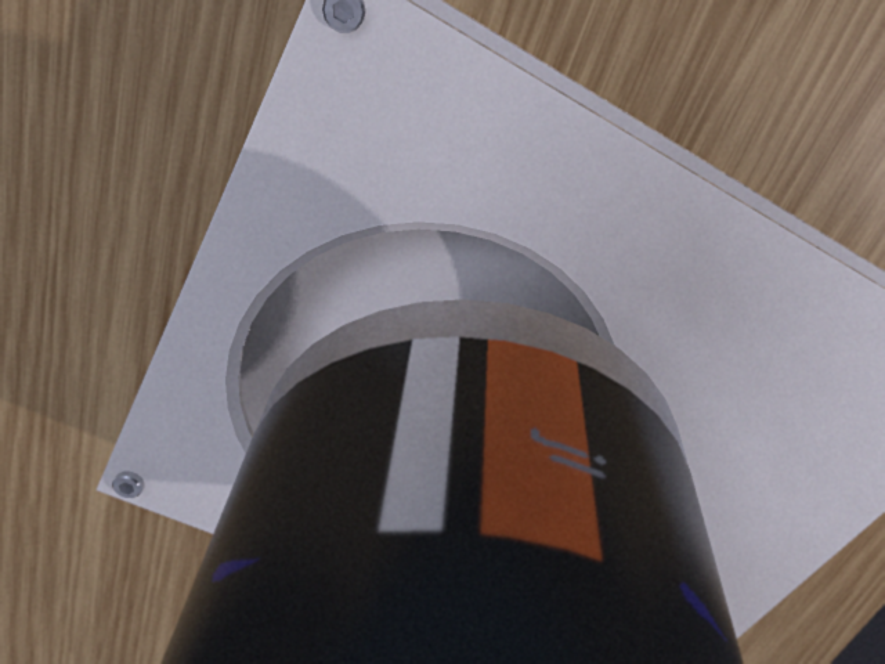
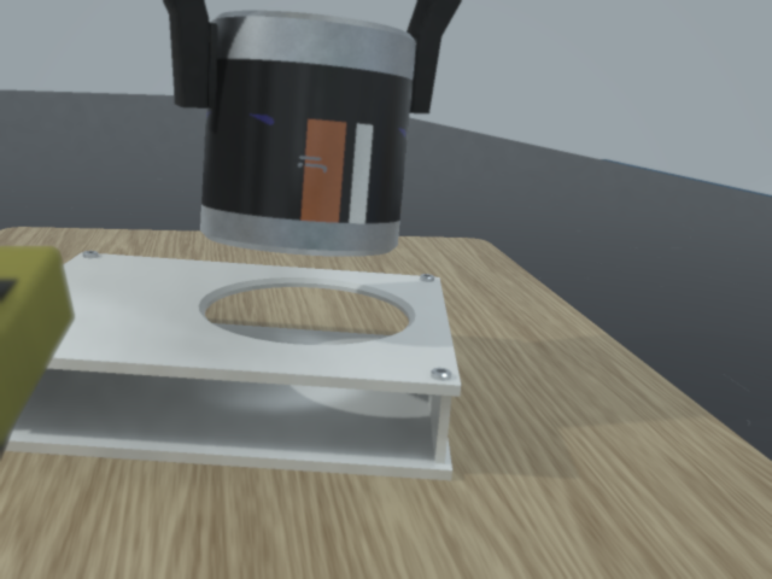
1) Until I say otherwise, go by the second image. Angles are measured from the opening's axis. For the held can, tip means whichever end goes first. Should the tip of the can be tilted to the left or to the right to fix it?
The tip should be tilted to the right.
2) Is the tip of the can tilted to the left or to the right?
The tip is tilted to the left.
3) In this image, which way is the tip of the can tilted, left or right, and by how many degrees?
Left, 2 degrees
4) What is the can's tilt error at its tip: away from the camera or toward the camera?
The tip is off by 7° toward the camera.
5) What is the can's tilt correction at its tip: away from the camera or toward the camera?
The tip needs 7° away from the camera.
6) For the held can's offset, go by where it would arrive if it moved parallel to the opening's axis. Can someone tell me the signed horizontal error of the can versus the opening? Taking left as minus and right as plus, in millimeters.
-4.0 mm
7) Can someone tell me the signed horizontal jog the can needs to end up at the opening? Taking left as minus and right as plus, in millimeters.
+4.0 mm
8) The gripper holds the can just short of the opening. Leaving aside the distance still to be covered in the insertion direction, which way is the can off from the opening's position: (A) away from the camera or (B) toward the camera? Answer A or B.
B
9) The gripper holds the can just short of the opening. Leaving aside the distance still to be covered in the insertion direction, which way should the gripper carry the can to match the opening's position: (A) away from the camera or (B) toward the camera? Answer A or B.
A
